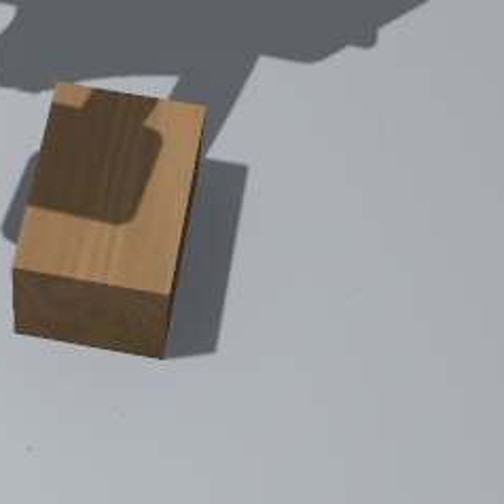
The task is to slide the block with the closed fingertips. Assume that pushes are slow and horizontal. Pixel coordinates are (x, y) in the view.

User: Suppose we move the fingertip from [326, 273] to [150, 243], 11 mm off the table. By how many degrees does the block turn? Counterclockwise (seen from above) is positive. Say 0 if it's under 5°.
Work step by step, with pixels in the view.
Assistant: In the view, it goes mostly left.
The center of mass is at [109, 220]. Projected to the push's height, it's at [108, 235].
The push's line passes through the center of mass.
Pushing left, through the center of mass, slides it with almost no turn.
Answer: 0
